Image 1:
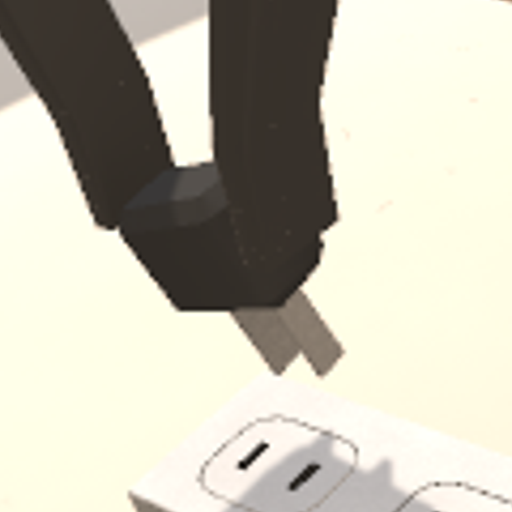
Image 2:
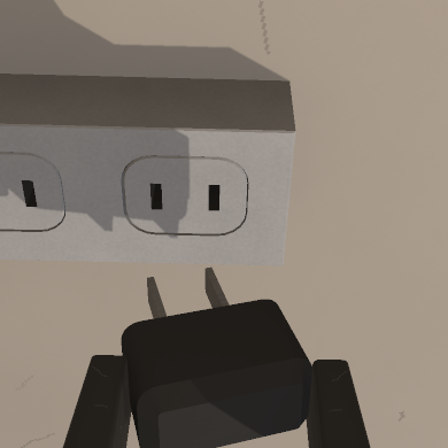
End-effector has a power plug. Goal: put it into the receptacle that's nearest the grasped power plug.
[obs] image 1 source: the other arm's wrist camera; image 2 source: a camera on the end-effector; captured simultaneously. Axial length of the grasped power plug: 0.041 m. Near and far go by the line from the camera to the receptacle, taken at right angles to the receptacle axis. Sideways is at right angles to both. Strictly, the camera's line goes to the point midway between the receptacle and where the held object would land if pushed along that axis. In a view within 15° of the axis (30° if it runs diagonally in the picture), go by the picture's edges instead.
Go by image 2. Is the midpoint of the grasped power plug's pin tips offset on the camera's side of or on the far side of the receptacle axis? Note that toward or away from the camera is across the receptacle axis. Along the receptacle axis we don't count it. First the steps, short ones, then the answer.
Image 2: tip at [179, 283], receptacle at [185, 197]
Image 1: tip at [310, 364], receptacle at [277, 466]
Let g be the gap along the axis, d the offset away from image 2's camera, and s the offset to the right in image 2
s ≈ 0.5 mm
In image 2 it looks 18.6 mm out along the axis: 0.62 g + 0.78 d = 18.6
In image 1 it looks 11.2 mm across the axis (right is positive): 0.87 d - 0.5 s = 11.2
Solving: g = 13.4 mm, d = 13.2 mm
Answer: far side
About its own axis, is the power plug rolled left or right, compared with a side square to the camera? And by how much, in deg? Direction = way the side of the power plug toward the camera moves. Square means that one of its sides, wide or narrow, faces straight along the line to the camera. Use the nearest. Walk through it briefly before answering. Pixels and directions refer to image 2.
Across its tip, its midline runs from [147, 288] to [211, 278]
Square to the camera, that would run from [148, 295] to [210, 271]
So it's rolled about 15° right
Answer: right, 15°
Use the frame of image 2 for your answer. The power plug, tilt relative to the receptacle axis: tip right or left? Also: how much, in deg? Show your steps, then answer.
Tip at [179, 283]
30 mm back along its center line: [215, 378]
If it were straight, that would be at [169, 400]
The difference has a component of 44.2 px right
At about 5.5 px/mm, that's 44.2 / 5.5 = 8.0 mm
Its back end leans asin(8.0 / 30) = 15° that way, so its tip points left
Answer: left, 15°
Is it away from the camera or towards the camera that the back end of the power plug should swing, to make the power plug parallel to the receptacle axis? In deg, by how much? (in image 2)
away, 11°
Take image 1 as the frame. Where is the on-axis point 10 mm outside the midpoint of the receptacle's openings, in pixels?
[262, 423]
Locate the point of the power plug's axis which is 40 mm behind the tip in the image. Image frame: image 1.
[182, 185]
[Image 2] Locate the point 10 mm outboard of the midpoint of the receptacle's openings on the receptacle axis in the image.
[182, 227]
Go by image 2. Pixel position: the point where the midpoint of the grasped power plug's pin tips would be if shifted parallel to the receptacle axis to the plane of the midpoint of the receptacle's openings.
[183, 242]
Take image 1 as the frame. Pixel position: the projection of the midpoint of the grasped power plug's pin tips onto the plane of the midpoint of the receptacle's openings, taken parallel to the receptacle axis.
[327, 422]
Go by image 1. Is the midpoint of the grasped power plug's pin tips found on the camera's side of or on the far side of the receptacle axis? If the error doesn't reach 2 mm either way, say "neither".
far side
